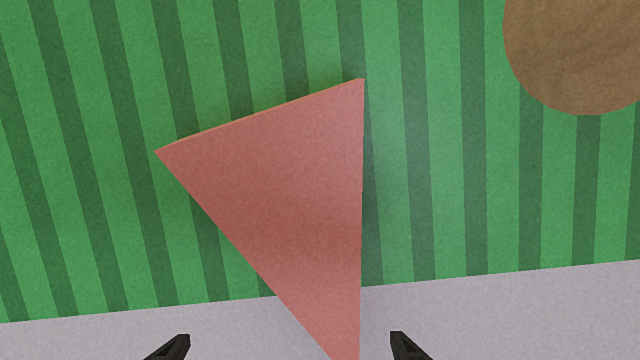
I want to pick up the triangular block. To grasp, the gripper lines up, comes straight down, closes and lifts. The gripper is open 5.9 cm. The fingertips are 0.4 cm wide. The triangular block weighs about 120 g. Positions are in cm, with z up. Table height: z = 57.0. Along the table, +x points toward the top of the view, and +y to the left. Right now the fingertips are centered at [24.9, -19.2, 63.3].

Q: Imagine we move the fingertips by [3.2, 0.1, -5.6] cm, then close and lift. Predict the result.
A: A finger hits the triangular block on the way in.
